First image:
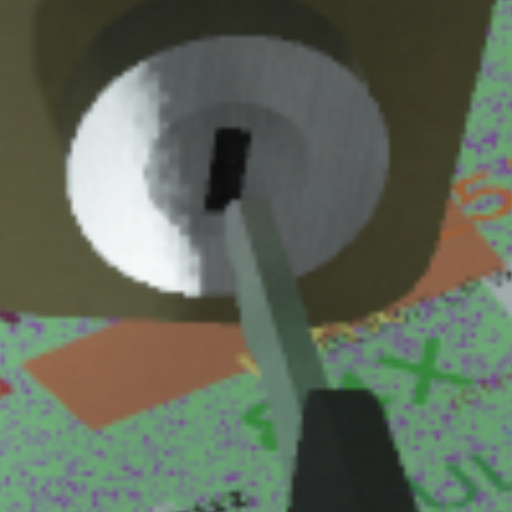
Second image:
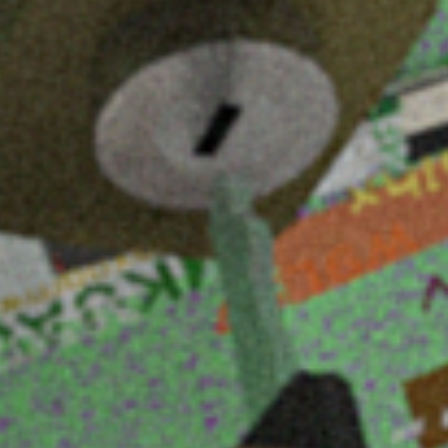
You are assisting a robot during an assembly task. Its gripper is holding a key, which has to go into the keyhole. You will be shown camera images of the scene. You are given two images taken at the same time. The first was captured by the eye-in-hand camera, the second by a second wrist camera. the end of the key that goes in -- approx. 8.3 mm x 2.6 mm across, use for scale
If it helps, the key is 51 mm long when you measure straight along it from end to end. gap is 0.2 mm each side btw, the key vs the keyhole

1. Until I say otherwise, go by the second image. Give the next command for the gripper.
Twist the key 2° clockwise, as seen from its back end. Then slide it straight in.
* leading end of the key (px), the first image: (240, 217)
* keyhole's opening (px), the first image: (227, 170)
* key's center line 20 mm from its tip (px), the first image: (289, 382)
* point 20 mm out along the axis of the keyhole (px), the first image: (272, 322)
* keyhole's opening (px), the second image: (217, 130)
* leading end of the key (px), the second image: (228, 177)
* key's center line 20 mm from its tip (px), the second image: (261, 330)
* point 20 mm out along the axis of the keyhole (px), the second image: (249, 275)
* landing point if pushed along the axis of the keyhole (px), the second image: (217, 130)
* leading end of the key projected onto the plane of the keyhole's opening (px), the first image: (226, 170)
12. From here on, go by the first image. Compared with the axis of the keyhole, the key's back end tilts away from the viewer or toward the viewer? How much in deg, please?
0°
